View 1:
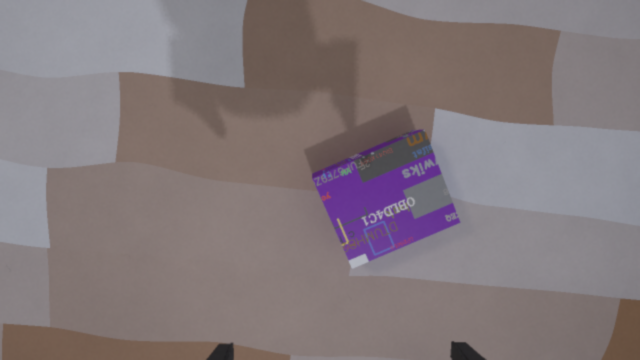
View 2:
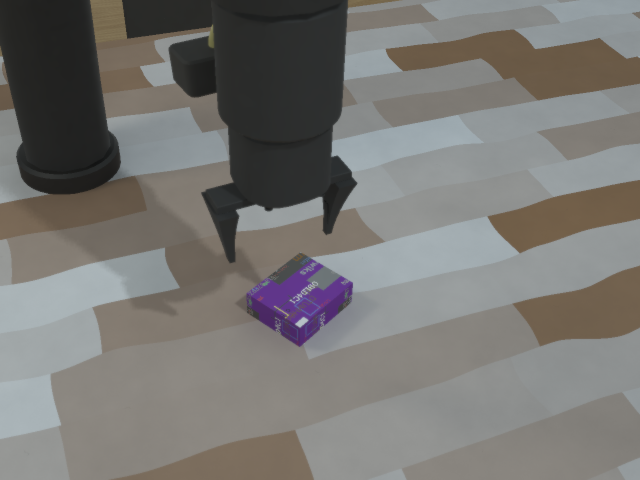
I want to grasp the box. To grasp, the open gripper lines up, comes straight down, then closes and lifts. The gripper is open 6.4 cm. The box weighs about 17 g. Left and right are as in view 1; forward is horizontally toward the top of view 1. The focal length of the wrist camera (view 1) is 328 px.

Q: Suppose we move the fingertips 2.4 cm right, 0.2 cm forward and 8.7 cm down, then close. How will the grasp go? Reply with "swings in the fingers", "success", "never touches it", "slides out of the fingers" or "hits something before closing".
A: slides out of the fingers

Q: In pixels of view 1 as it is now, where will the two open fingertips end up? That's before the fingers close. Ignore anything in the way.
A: [313, 244] and [427, 244]

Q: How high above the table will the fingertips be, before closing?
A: 0.9 cm

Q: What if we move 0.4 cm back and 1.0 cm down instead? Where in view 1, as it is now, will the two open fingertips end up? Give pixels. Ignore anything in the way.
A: [241, 342] and [437, 341]

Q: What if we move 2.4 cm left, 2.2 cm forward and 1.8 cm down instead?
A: [170, 256] and [361, 256]

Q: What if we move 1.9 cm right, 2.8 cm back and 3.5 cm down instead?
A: [303, 355] and [457, 354]

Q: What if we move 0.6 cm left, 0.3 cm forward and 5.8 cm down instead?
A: [248, 263] and [385, 263]
